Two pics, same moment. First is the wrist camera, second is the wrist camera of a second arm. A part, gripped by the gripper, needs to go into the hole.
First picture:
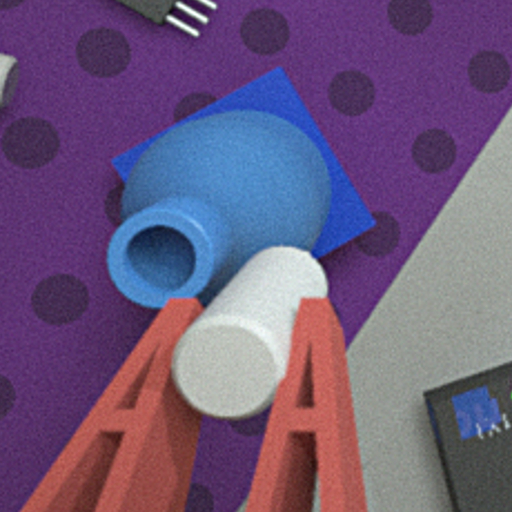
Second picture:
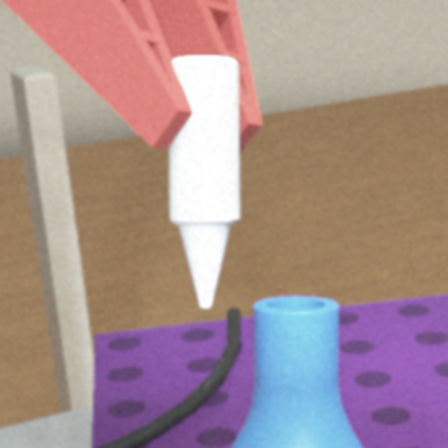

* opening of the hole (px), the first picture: [160, 259]
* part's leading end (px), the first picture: [304, 256]
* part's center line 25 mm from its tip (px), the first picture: [275, 300]
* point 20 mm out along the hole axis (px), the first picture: [125, 285]
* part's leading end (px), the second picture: [205, 307]
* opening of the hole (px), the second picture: [295, 304]
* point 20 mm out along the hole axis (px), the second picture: [295, 219]
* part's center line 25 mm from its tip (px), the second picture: [204, 192]
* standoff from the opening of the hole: 3 mm
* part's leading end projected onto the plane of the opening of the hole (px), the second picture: [205, 321]
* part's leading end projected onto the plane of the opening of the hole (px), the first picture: [306, 253]

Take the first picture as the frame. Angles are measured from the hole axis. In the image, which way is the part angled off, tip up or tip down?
Tip up

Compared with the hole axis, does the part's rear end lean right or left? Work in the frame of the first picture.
left

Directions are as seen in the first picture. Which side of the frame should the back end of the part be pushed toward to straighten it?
Right

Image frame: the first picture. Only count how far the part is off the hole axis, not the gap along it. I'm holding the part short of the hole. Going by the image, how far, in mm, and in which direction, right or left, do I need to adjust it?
28 mm, left

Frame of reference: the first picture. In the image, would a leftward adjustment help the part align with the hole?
Yes

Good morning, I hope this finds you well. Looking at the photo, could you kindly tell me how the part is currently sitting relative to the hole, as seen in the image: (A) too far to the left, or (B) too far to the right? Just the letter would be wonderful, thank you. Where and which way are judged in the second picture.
A

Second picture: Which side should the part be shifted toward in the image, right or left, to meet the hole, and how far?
Right, 20 mm
